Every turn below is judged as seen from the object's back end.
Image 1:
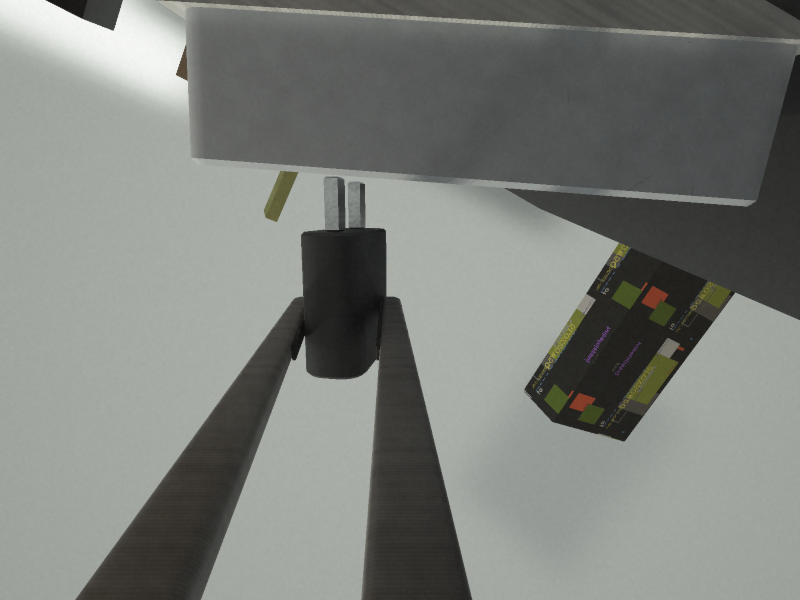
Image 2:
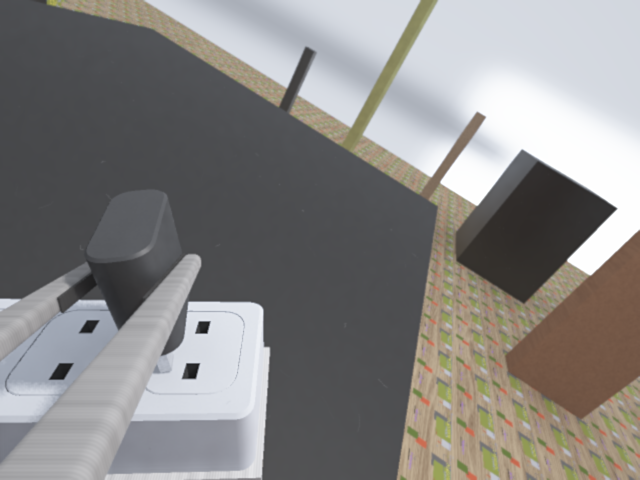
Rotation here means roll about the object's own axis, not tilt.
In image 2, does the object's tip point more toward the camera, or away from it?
Away
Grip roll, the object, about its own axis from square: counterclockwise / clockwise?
Counterclockwise
